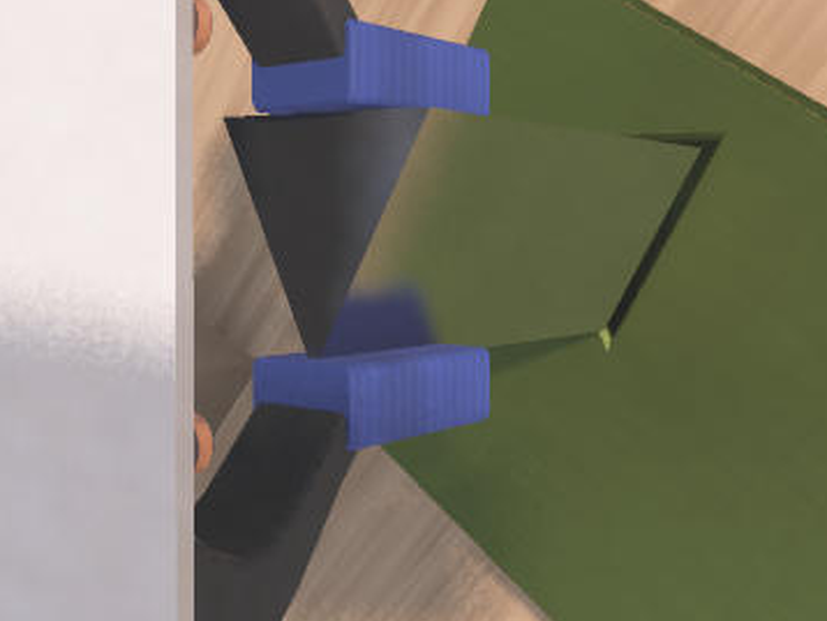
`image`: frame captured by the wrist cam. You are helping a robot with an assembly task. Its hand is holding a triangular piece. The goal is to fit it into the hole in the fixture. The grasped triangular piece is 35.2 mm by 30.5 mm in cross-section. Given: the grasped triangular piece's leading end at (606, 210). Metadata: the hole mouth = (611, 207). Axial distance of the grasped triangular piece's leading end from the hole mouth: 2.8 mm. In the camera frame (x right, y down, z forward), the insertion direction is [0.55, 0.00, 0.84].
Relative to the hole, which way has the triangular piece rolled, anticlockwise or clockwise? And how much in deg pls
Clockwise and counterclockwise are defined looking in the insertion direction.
0°
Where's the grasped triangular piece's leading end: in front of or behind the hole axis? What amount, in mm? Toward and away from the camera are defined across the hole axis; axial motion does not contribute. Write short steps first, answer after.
Tip at (606, 210), hole at (611, 207)
Gap along the axis ≈ 2.8 mm
Pushed straight in, it lands at (615, 210)
Its miss has a component of 4.4 px toward the viewer
Scale that way ≈ 4.94 px/mm
Offset = 4.4 / 4.94 = 0.9 mm
=> In front, 0.9 mm
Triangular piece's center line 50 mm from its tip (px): (393, 202)
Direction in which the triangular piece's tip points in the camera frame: [0.55, -0.01, 0.84]
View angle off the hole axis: 33°
